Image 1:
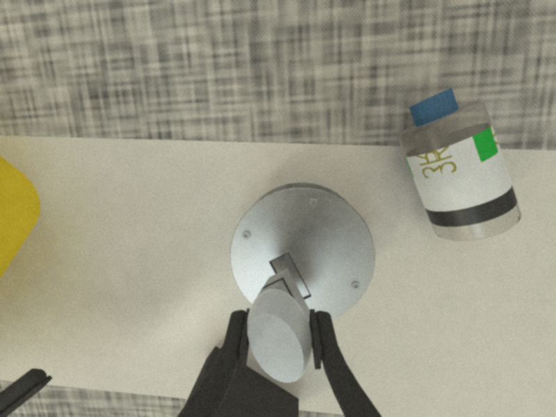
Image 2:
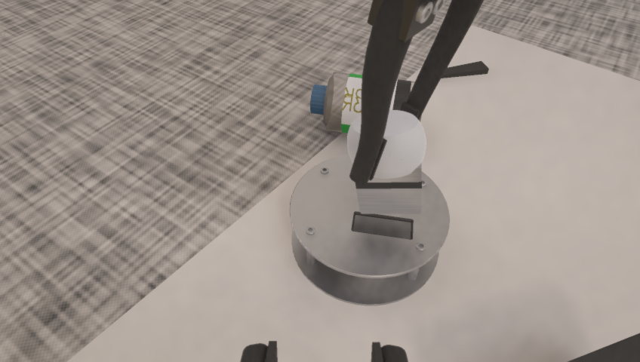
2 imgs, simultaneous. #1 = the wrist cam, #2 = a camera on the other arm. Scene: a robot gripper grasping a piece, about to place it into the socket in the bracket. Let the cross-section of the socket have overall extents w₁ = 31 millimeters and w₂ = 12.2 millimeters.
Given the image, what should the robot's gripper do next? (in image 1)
Tilt the piece's tail end 5 deg right and 9 deg farther from the camera, pivoting on its tip. Shift the piece 1.3 mm left and 1.9 mm closer to the camera. Then push it straight in.
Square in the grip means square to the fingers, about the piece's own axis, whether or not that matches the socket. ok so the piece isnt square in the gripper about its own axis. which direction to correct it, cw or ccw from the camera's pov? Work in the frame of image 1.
cw
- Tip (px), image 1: (291, 295)
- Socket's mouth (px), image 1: (290, 279)
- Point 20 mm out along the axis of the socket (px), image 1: (289, 295)
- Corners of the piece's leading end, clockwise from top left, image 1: (270, 277), (287, 268), (312, 314), (294, 322)
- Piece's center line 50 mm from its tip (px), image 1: (277, 342)
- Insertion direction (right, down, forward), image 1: [0.08, -0.20, 0.98]
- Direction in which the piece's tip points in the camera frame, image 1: [0.16, -0.04, 0.99]
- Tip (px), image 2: (390, 205)
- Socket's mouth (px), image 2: (382, 225)
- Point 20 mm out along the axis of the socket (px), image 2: (386, 201)
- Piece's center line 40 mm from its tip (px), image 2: (386, 146)
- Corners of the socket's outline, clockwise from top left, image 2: (355, 212), (411, 220), (410, 238), (352, 229)
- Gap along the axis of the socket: 17.1 mm
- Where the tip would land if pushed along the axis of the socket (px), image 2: (386, 225)
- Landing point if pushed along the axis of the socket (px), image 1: (292, 282)
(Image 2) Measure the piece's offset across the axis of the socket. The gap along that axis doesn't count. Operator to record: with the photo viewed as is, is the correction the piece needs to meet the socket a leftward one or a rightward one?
Leftward
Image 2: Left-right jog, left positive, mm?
2.3 mm
